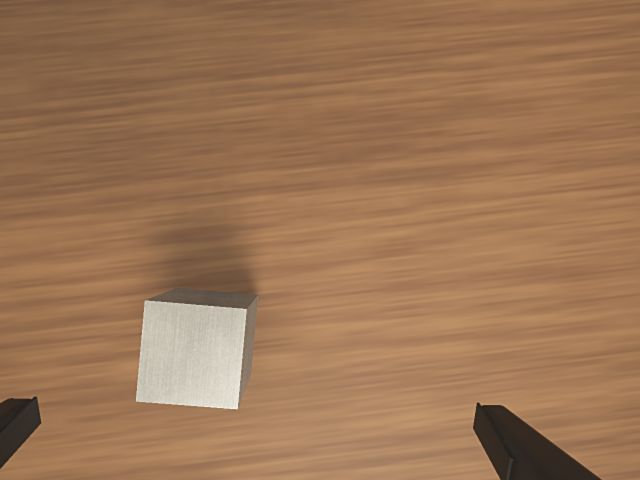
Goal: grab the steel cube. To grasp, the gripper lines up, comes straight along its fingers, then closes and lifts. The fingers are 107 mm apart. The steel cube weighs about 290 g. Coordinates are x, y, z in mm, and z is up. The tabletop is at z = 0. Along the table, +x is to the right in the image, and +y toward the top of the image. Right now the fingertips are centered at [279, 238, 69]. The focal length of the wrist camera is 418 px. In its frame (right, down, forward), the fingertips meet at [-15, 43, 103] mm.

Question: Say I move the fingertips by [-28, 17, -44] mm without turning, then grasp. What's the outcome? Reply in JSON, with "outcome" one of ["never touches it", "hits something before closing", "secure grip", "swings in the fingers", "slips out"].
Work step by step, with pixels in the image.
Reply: Open fingertips: [39, 309] and [347, 316]
Their height above the table: 24 mm
Way in: clear.
The fingers overlap it by 10 mm from their tips.
Width at the pads: 33 mm
Once gripped, the pads press on it head-on.
Weight: about 290 g
Center of mass: [203, 342]
The pads can hold that.
Answer: {"outcome": "secure grip"}

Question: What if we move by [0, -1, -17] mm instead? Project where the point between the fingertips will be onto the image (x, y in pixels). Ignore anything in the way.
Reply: [267, 391]

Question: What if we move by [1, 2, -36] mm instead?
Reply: [276, 362]
